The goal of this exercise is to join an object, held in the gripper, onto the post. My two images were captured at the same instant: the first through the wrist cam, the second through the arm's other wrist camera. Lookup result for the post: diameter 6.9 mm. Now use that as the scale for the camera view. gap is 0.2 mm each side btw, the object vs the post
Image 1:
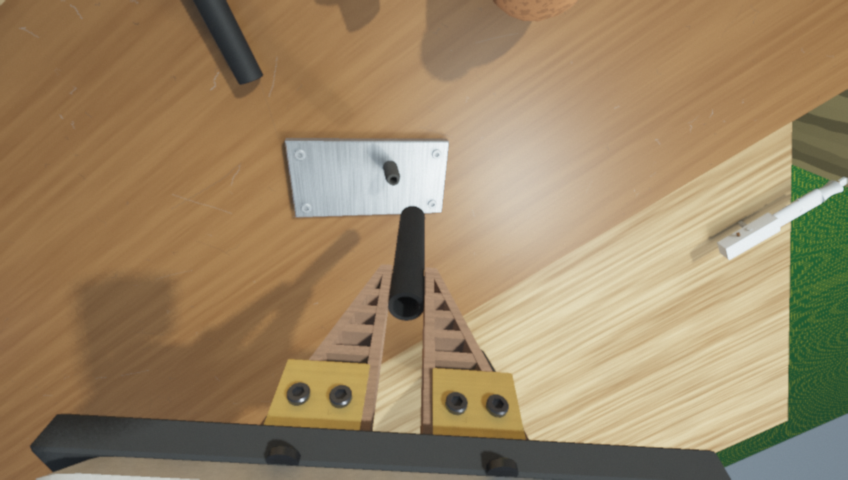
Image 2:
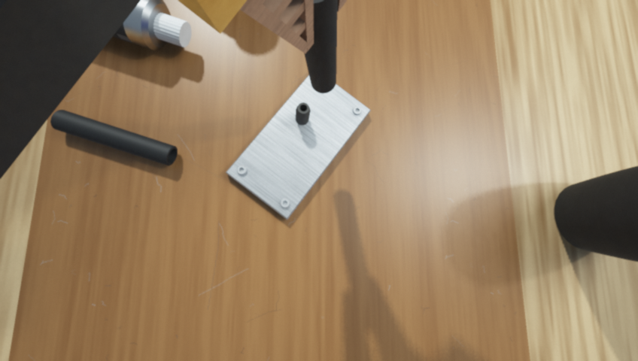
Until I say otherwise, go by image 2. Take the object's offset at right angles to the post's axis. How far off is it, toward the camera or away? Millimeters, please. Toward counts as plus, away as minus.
-2.2 mm
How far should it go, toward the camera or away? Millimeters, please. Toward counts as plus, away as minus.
+2.2 mm
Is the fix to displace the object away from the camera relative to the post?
No
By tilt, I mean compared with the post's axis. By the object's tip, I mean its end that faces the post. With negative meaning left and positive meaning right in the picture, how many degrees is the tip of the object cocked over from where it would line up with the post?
7.8°
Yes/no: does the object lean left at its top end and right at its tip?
yes
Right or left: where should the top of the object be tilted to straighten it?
right
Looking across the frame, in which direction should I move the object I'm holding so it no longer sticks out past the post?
To the left.
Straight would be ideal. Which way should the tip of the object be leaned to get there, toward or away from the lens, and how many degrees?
Toward the lens, 8.4°
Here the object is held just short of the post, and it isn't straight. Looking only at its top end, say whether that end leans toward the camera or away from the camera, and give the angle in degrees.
Toward the camera, 8.4°
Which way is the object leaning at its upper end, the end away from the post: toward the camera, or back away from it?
Toward the camera
